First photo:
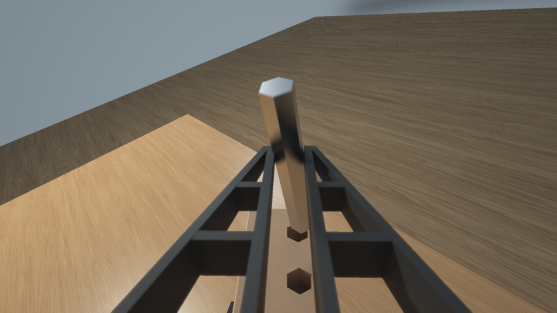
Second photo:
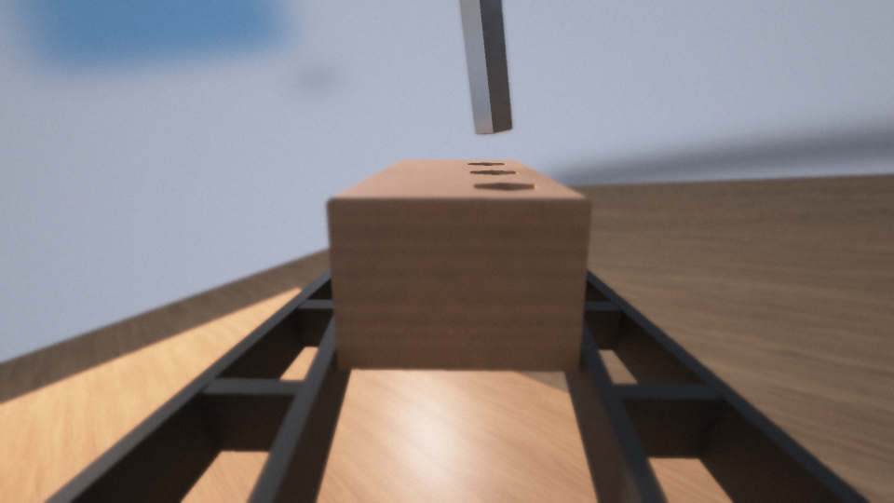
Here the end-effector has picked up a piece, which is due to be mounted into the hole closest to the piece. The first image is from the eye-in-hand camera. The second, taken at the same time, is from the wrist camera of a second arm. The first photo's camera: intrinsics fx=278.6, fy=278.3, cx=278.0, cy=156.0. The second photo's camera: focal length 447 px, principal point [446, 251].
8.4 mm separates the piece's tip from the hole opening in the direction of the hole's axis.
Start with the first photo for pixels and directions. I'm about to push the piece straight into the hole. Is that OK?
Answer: Not yet. Swing the piece's back end 8° to the right and 10° further from the camera, pivoting on its tip. Turn it 7° anticlockwise, as seen from its back end. Shift the piece 1.7 mm to the left and 1.9 mm further from the camera. Then slide it straight in.
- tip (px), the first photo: [302, 223]
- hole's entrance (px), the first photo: [297, 232]
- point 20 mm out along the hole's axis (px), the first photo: [298, 200]
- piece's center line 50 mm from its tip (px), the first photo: [285, 136]
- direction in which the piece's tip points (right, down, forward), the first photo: [0.16, 0.71, 0.68]
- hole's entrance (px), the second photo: [486, 164]
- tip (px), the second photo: [494, 130]
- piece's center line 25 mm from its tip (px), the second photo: [482, 18]
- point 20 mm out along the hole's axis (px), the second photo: [488, 81]
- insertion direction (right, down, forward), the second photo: [0.00, 0.97, 0.26]
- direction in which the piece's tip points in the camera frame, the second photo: [0.15, 0.90, 0.41]
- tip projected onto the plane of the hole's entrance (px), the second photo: [493, 164]
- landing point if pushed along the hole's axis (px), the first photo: [301, 235]
